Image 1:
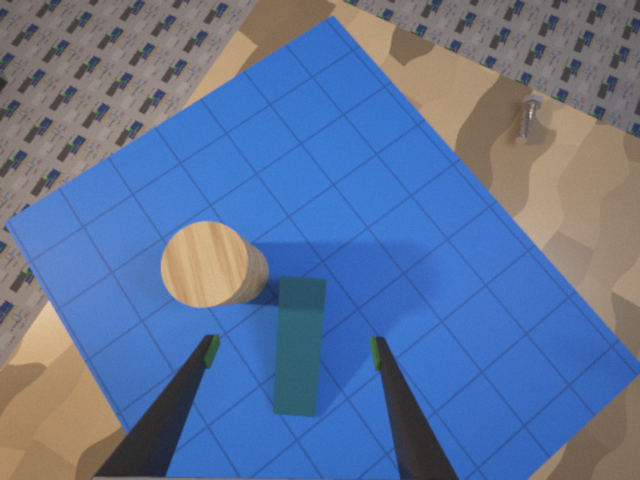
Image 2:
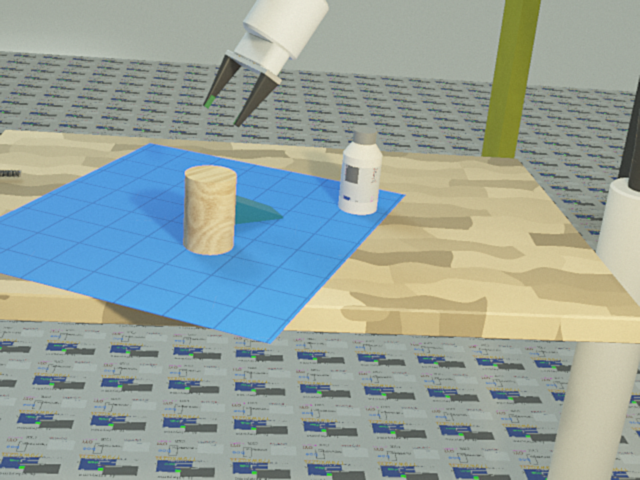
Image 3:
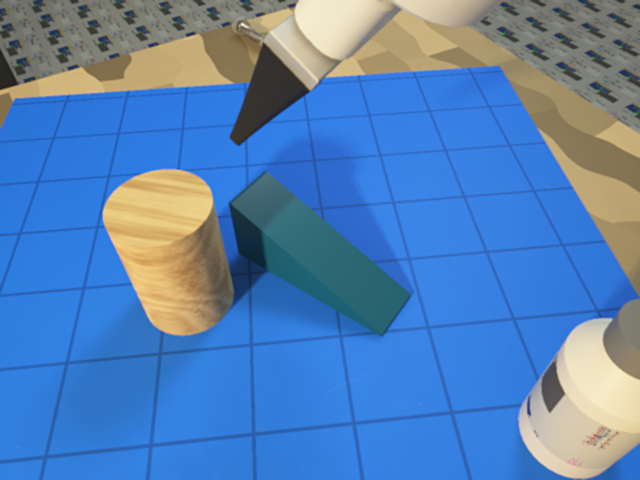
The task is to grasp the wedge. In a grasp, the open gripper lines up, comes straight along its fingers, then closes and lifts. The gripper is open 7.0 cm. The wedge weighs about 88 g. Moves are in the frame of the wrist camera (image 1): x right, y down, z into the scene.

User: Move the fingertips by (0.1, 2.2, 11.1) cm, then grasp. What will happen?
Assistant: It's held firmly, and lifts cleanly.

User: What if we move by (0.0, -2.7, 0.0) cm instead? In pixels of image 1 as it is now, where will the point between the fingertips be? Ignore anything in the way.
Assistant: (295, 280)

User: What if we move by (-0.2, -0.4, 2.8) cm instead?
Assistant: (295, 315)

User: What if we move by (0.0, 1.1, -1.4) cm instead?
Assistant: (292, 376)

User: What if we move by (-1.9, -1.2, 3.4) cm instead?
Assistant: (267, 299)

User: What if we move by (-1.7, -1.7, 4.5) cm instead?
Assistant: (273, 287)

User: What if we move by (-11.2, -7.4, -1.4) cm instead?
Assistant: (26, 174)

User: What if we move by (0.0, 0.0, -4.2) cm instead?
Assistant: (284, 382)

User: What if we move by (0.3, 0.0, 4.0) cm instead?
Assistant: (304, 317)
